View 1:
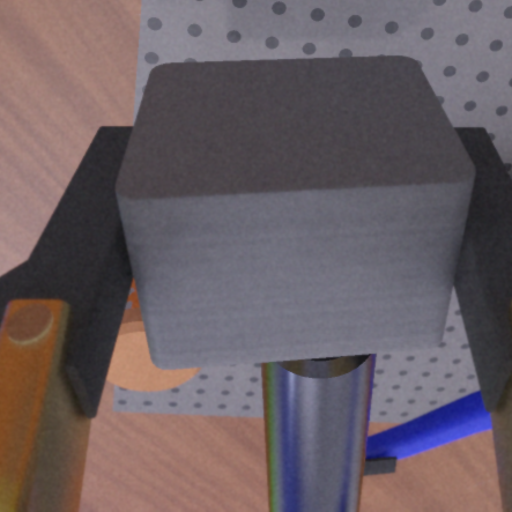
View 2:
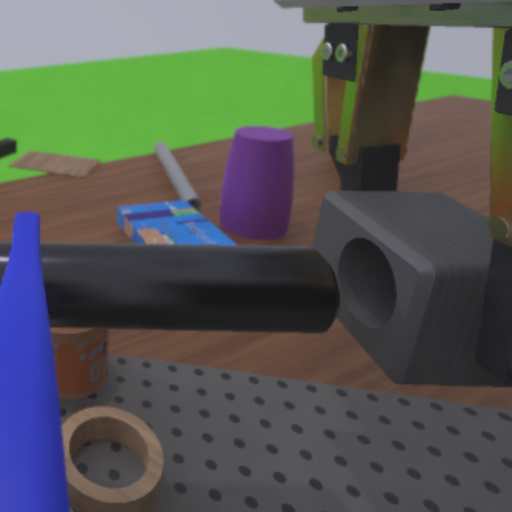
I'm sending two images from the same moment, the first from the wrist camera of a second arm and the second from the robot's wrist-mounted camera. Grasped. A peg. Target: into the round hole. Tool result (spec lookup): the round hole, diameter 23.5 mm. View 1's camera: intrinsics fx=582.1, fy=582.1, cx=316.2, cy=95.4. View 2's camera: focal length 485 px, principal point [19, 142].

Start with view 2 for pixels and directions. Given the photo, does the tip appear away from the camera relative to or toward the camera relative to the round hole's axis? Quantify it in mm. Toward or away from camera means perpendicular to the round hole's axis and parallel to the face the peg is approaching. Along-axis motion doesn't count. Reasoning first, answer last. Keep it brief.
View 2: tip at [318, 288], round hole at [364, 281]
View 1: tip at [319, 316], round hole at [323, 285]
Let g be the gap along the axis, d the offset away from view 2's camera, and s the offset downward in view 2
s ≈ 2.2 mm
In view 2 it looks 10.7 mm out along the axis: 0.85 g + 0.53 d = 10.7
In view 1 it looks -0.6 mm across the axis (right is positive): -0.89 d + 0.45 s = -0.6
Solving: g = 11.5 mm, d = 1.8 mm
Answer: 1.8 mm away
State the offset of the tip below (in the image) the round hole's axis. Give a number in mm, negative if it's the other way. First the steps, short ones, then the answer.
Tip at [318, 288], round hole at [364, 281]
Gap along the axis ≈ 11.5 mm
Pushed straight in, it lands at [362, 289]
Its miss has a component of 8.5 px down in the image
Scale that way ≈ 3.89 px/mm
Offset = 8.5 / 3.89 = 2.2 mm
Answer: 2.2
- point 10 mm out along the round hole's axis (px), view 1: [322, 322]
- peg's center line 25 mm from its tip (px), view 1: [317, 394]
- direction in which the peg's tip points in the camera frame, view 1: [0.02, -0.86, -0.51]
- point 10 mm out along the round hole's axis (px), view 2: [326, 280]
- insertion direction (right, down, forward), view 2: [1.00, 0.01, -0.04]
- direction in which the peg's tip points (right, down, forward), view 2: [1.00, 0.01, -0.04]
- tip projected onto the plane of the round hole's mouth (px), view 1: [320, 272]
